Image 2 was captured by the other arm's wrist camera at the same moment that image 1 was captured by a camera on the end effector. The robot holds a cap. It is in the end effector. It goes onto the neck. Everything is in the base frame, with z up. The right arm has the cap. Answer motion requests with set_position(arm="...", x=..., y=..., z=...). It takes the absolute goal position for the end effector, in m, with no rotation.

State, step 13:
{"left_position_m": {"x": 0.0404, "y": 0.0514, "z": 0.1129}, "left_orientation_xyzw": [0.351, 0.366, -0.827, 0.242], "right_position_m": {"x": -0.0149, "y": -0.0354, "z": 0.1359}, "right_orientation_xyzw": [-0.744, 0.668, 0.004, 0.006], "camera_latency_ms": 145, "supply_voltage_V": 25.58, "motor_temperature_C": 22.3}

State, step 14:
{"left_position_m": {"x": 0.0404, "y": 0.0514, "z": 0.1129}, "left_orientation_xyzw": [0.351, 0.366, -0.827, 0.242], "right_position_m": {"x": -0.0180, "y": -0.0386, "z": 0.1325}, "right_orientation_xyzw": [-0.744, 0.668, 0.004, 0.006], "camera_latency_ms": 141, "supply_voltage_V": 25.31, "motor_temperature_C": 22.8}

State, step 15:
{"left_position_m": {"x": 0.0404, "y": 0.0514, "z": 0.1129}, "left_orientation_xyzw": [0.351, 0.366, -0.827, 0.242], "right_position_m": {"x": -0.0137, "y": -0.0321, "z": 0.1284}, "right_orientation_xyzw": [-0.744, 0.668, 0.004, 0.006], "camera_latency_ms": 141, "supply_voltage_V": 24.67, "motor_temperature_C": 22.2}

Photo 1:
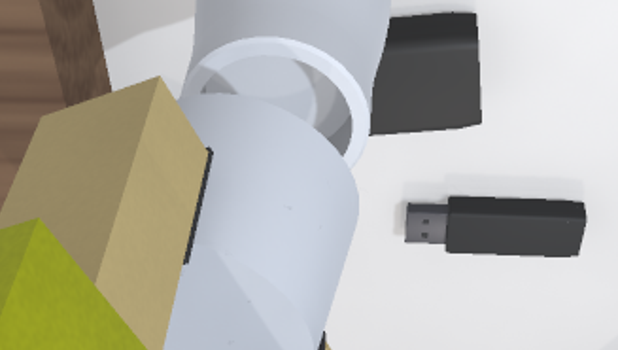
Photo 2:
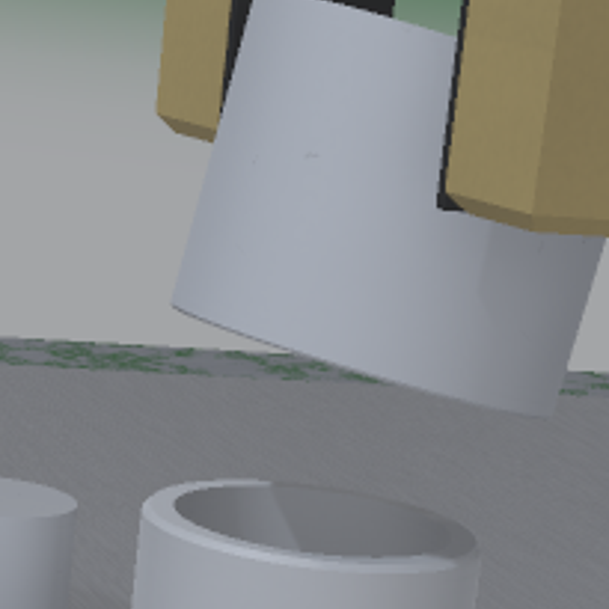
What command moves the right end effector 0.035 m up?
set_position(arm="right", x=-0.0137, y=-0.0321, z=0.1634)

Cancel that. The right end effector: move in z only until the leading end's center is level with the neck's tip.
set_position(arm="right", x=-0.0137, y=-0.0321, z=0.1142)

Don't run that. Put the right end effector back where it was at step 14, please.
set_position(arm="right", x=-0.0180, y=-0.0386, z=0.1325)
